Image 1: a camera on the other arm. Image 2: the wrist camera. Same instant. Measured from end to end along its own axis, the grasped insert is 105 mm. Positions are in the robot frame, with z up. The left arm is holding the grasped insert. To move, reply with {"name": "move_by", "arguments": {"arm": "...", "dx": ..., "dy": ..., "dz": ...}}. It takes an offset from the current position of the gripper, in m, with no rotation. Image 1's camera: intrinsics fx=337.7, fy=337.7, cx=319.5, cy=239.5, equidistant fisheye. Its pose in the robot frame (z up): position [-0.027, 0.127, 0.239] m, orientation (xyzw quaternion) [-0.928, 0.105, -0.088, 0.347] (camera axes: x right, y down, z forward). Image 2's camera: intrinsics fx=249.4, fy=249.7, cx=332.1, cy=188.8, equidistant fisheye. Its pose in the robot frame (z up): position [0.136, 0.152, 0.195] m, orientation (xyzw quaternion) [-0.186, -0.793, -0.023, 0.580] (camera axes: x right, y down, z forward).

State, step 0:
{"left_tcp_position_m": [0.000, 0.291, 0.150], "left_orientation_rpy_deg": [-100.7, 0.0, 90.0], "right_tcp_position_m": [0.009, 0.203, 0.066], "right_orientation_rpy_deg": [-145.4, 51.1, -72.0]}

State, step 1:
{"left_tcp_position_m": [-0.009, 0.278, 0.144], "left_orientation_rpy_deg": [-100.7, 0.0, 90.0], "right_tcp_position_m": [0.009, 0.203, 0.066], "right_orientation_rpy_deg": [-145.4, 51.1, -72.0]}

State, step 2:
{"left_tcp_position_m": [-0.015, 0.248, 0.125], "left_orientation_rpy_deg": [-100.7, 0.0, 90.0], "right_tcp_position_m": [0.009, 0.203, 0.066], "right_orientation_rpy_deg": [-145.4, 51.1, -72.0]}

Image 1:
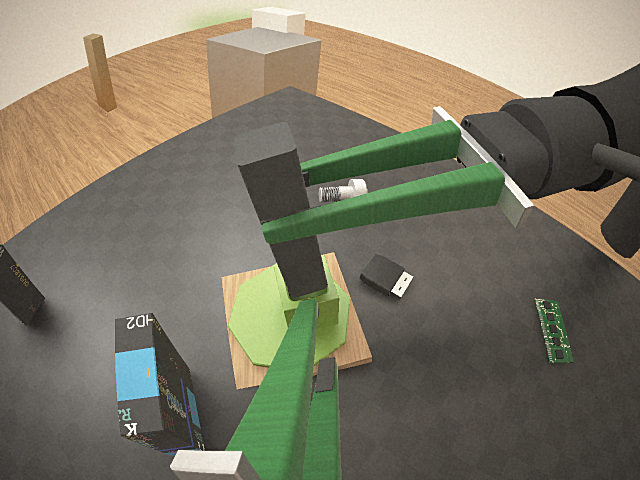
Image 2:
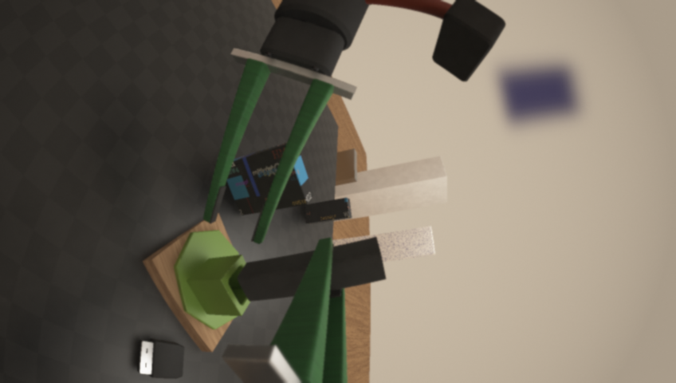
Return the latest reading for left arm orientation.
[-100.7, 0.0, 90.0]

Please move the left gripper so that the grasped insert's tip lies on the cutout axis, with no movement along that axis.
{"name": "move_by", "arguments": {"arm": "left", "dx": 0.000, "dy": 0.003, "dz": 0.000}}

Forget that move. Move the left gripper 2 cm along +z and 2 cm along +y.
{"name": "move_by", "arguments": {"arm": "left", "dx": 0.000, "dy": 0.020, "dz": 0.020}}
